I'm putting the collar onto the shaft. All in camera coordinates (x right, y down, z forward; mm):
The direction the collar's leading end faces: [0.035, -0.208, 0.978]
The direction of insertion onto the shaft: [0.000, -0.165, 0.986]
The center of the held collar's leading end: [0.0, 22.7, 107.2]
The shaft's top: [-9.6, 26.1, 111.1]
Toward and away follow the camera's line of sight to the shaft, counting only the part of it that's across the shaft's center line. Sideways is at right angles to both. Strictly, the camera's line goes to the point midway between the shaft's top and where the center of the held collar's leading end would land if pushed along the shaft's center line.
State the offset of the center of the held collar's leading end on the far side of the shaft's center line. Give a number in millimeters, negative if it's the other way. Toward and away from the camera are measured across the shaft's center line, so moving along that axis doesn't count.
-5

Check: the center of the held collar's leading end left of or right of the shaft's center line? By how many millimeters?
9 mm right

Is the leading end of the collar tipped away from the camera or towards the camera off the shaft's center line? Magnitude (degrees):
3 degrees towards

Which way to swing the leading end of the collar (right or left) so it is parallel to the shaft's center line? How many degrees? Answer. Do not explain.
2 degrees left
